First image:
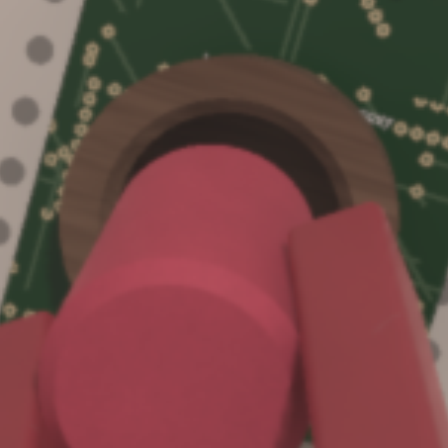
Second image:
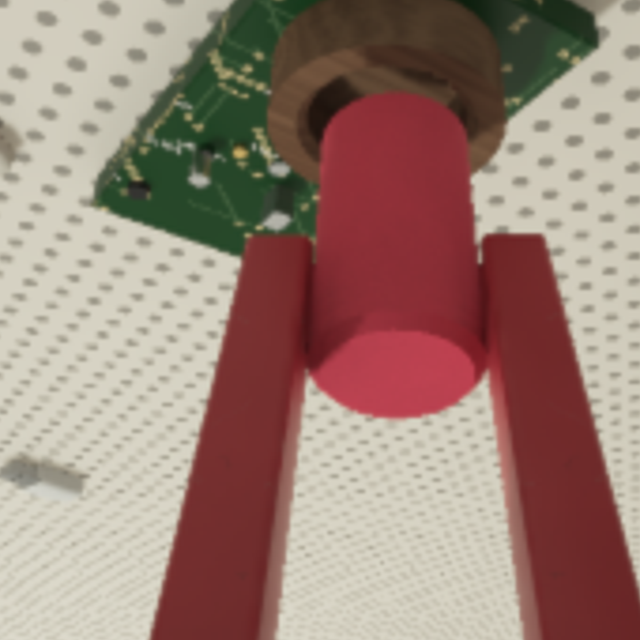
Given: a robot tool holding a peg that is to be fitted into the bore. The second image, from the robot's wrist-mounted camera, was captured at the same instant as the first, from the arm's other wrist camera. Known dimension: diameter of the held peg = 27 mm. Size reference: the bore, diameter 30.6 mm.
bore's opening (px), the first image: (225, 227)
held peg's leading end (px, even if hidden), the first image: (213, 241)
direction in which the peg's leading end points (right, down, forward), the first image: [0.11, -0.22, 0.97]
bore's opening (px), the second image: (386, 129)
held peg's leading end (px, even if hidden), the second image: (395, 141)
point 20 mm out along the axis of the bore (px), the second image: (387, 216)
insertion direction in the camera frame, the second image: [0.01, -0.78, 0.62]
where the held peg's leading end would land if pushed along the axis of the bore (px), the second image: (394, 126)
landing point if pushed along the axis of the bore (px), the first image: (217, 237)

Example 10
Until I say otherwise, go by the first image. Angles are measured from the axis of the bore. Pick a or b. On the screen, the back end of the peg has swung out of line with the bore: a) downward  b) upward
a

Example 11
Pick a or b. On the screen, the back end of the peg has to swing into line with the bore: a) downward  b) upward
b

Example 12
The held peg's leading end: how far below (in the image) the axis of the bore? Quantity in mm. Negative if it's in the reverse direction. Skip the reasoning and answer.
1.3

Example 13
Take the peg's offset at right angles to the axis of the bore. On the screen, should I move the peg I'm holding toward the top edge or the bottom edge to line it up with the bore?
top

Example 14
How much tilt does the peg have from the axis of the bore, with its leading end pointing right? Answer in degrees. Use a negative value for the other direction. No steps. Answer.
-3.0

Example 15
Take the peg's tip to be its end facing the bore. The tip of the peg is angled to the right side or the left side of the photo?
It is angled to the left side.

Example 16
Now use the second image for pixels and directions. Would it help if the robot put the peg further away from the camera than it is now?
Yes

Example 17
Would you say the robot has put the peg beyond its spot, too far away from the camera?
No
